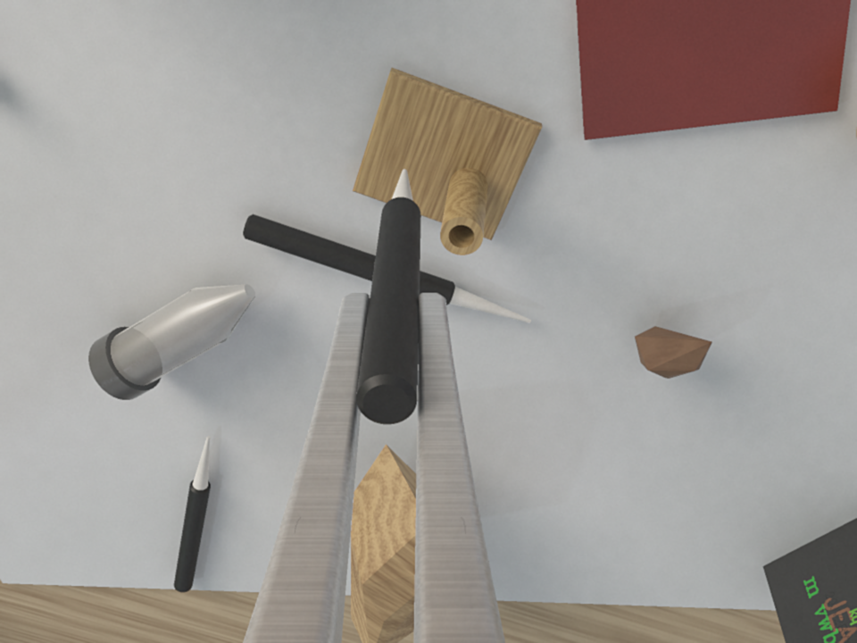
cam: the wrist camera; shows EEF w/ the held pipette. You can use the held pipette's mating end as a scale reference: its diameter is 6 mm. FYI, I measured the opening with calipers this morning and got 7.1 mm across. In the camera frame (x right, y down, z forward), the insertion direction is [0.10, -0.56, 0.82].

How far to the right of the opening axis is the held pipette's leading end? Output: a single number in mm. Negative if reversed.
-17.7
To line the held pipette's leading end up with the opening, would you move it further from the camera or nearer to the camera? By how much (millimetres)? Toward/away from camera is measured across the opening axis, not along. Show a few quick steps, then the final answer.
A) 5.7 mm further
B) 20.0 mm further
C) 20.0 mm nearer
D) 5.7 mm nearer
Leading end at [404, 171], opening at [461, 236]
Gap along the axis ≈ 10.3 mm
Pushed straight in, it lands at [409, 155]
Its miss has a component of 68.9 px nearer to the camera
Scale that way ≈ 3.45 px/mm
Offset = 68.9 / 3.45 = 20.0 mm
So: B
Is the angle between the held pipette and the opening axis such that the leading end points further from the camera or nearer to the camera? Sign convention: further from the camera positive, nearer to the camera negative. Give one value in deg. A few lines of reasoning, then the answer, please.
If it were straight, the held pipette would be seen about 25° from end-on
It's seen about 19° from end-on
Its tail end leans 25 - 19 = 6° nearer to the camera, so its leading end points further from the camera
So: 6
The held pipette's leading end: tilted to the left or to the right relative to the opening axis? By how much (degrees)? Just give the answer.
Left, 5°
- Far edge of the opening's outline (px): [458, 247]
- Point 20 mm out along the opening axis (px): [456, 274]
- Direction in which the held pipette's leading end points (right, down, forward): [0.00, -0.49, 0.87]
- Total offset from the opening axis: 26.7 mm
